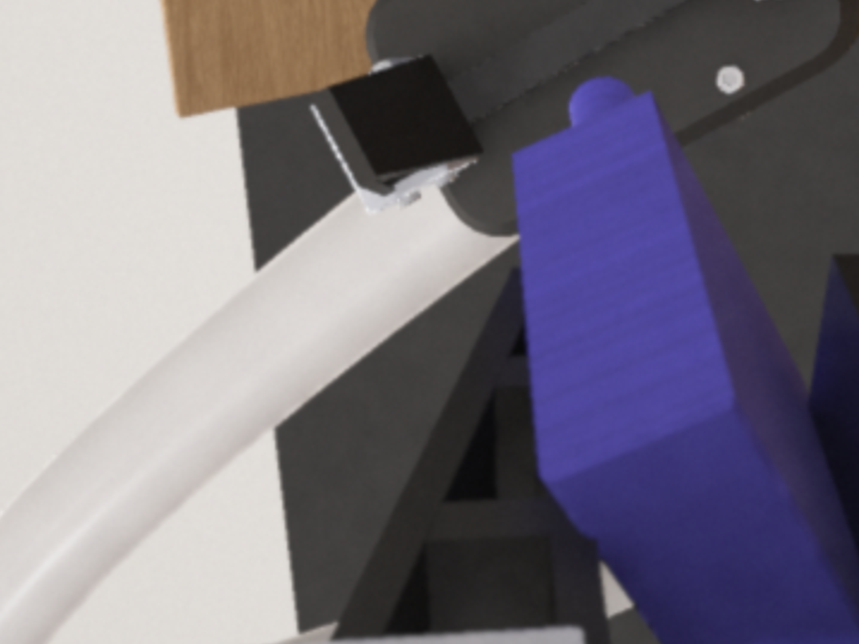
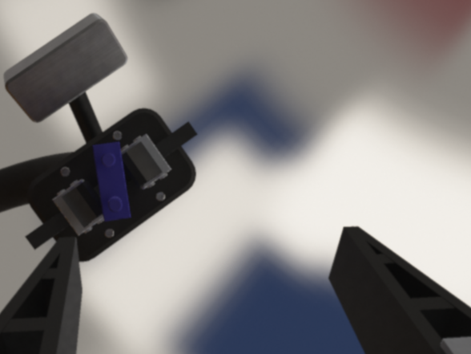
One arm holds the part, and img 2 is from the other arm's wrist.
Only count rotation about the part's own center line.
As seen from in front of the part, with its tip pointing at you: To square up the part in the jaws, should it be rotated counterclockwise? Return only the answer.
yes
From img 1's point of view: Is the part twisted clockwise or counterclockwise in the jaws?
counterclockwise
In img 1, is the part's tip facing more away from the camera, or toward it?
away
